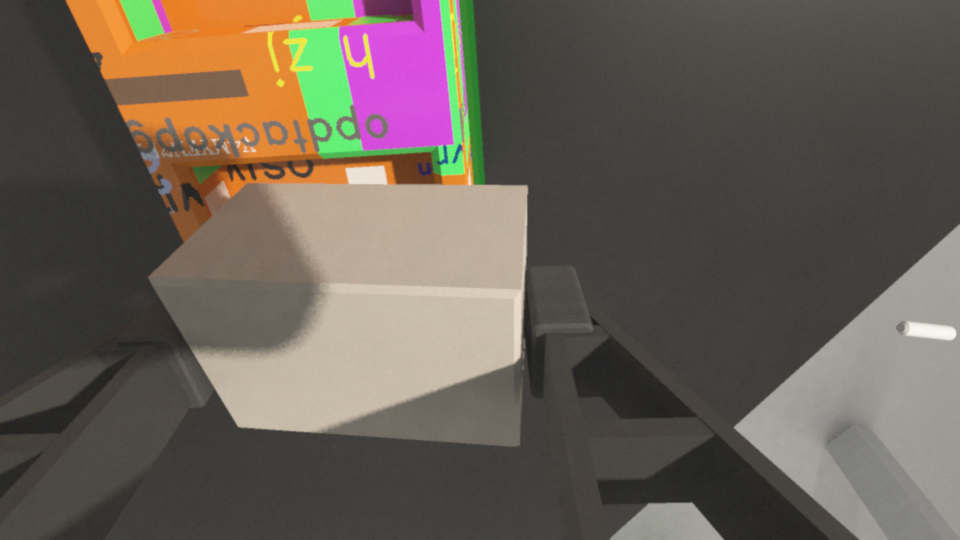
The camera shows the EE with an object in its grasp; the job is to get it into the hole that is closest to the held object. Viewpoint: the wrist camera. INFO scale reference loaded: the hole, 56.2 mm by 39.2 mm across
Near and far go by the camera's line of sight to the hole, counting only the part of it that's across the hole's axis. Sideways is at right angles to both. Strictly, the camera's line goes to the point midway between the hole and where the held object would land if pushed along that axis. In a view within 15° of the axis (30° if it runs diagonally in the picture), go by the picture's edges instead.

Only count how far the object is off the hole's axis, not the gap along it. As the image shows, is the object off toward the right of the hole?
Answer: Yes

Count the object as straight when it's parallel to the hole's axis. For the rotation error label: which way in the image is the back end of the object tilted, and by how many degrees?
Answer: Left, 4°

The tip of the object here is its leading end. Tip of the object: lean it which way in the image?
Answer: Left

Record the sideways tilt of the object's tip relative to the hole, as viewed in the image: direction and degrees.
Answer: Right, 4°

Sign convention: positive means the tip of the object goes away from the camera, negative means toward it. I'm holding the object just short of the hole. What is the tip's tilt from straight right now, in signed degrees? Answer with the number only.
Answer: -6

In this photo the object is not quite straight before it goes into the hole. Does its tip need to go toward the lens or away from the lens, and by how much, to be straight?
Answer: Away from the lens, 6°

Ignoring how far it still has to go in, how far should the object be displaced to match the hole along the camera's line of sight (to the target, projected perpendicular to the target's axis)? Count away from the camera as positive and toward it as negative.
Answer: +15.0 mm

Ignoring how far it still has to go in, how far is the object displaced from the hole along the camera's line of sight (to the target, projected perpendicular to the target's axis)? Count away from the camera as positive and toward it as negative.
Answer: -15.0 mm
